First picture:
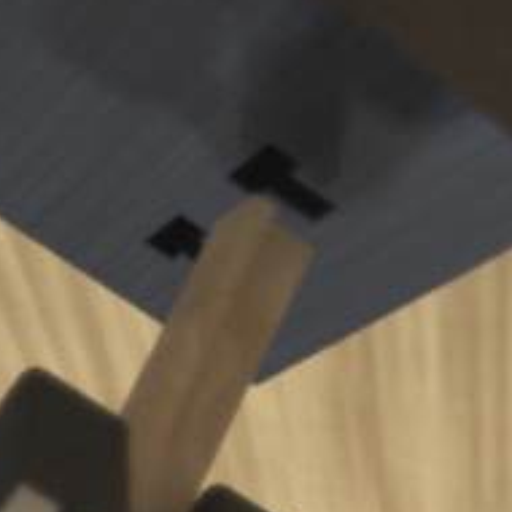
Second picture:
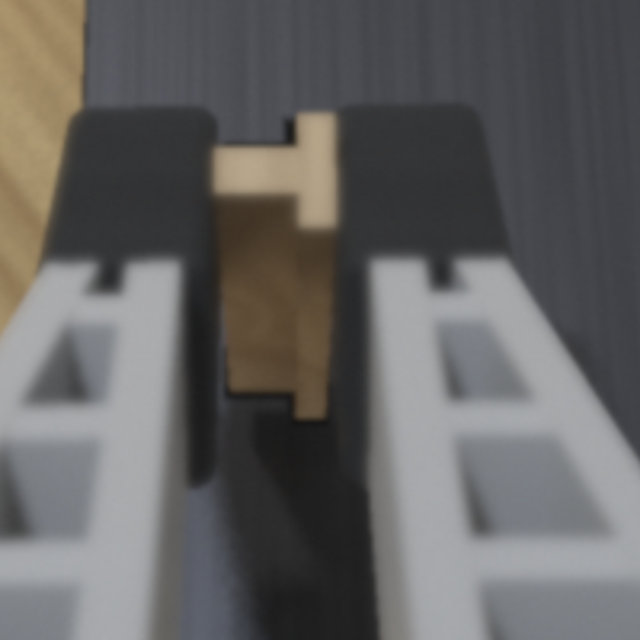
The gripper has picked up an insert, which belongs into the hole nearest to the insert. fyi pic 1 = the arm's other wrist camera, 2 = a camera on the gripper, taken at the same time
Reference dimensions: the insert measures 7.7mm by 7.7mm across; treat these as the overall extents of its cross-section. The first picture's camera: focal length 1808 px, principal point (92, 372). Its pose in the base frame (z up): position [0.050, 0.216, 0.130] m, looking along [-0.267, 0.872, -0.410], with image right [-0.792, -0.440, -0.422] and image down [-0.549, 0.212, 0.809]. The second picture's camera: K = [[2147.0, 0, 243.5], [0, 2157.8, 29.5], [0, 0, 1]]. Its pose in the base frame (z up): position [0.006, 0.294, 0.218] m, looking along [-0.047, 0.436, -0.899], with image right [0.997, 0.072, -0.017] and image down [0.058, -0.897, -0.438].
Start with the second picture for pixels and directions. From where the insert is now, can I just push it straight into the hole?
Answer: Not yet. Move the insert 1.7 mm away from the camera. Then guide it straight in.
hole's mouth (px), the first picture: (285, 189)
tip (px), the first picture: (270, 232)
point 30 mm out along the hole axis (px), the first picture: (150, 463)
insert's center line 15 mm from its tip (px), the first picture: (203, 369)
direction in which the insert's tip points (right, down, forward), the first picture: [0.42, -0.81, 0.41]
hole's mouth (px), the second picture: (277, 372)
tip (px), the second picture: (277, 371)
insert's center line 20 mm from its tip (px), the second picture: (276, 291)
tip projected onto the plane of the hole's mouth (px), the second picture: (277, 391)
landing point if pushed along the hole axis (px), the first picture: (294, 182)
